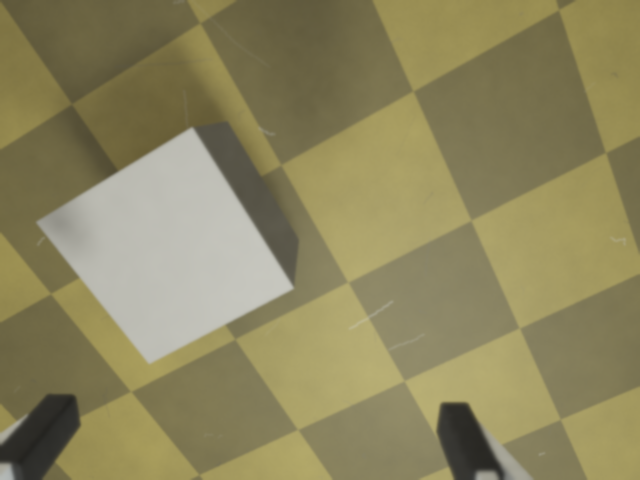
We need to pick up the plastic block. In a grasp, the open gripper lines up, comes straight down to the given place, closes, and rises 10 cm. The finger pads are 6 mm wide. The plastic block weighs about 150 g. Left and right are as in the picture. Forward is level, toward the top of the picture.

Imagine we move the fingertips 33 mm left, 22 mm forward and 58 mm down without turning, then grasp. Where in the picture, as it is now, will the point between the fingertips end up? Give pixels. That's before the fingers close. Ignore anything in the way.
(181, 240)

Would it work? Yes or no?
Yes
